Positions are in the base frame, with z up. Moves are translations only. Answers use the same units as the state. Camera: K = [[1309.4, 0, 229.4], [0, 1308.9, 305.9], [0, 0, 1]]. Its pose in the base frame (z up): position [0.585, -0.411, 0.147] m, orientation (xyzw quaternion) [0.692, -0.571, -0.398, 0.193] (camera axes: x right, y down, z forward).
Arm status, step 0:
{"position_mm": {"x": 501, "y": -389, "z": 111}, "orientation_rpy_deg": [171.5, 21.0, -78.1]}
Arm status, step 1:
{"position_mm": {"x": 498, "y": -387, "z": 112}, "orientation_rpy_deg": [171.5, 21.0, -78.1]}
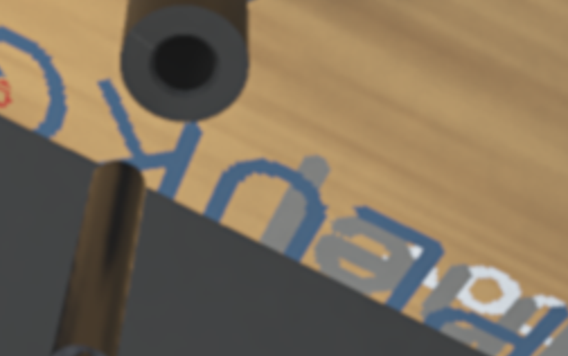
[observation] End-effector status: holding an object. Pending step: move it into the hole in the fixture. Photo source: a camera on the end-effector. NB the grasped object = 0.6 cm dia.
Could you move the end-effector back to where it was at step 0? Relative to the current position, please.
{"x": 3, "y": -2, "z": -1}
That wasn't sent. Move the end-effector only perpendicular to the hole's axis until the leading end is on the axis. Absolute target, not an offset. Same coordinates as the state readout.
{"x": 511, "y": -393, "z": 107}
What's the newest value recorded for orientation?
[171.5, 21.0, -78.1]
